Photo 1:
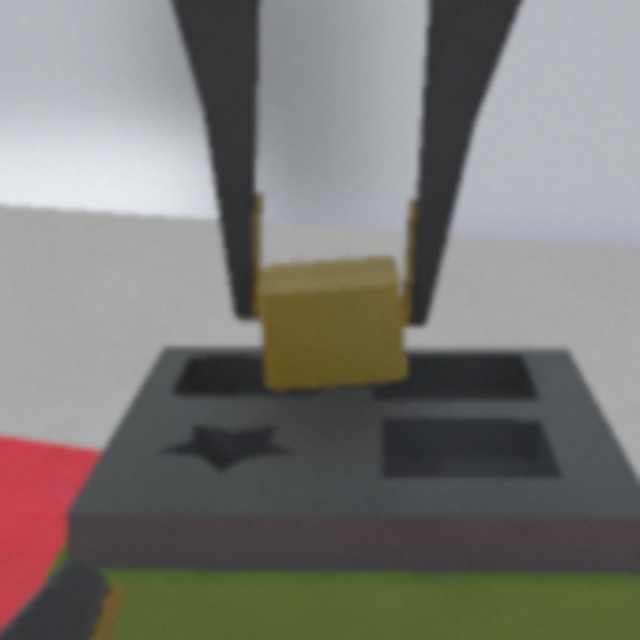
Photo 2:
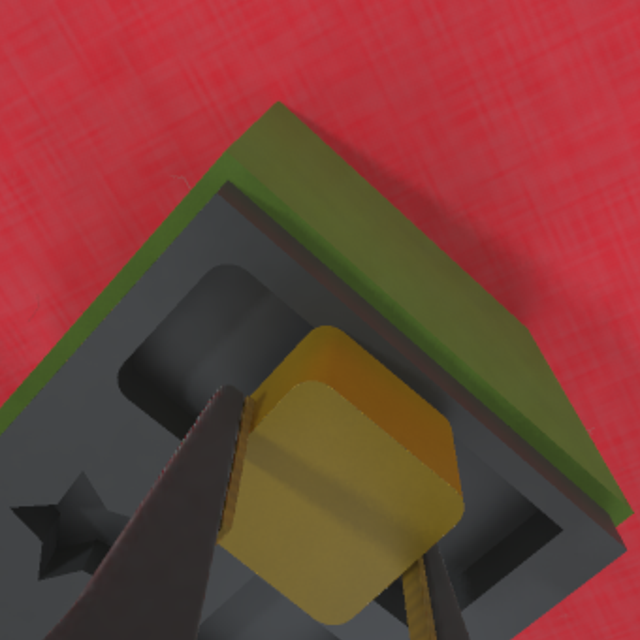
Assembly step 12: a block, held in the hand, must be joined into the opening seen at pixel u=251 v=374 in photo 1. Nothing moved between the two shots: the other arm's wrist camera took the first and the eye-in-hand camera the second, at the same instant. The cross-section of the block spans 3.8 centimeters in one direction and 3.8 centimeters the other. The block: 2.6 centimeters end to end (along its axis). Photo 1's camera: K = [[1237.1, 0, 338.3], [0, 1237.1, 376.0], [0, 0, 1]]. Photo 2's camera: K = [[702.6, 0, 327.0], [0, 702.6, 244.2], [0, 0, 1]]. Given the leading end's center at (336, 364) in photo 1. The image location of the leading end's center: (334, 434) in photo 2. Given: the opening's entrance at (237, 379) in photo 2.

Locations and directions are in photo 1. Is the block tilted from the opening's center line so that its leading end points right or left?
Right

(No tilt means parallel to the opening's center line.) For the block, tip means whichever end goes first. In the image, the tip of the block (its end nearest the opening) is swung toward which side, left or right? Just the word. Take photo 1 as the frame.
right

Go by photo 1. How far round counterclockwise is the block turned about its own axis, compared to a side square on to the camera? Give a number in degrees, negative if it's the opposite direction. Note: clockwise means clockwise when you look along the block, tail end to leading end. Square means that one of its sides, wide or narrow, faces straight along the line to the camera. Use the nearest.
-0.8

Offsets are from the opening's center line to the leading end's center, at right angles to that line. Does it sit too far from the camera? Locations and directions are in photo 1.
Yes.

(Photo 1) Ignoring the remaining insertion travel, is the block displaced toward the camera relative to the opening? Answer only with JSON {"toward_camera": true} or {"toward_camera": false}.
{"toward_camera": false}

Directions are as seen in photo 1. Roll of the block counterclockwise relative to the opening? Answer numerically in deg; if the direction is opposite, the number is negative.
2.1

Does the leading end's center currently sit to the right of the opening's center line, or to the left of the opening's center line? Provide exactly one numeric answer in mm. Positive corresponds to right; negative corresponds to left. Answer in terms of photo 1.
23.6
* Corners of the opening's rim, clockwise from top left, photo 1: (189, 354), (326, 355), (320, 397), (168, 397)
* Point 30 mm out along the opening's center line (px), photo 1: (248, 268)
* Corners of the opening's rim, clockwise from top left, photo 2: (225, 252), (370, 376), (247, 492), (105, 382)
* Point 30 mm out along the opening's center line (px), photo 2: (209, 463)
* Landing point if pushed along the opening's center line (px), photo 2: (334, 430)
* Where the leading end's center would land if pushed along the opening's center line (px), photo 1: (336, 369)
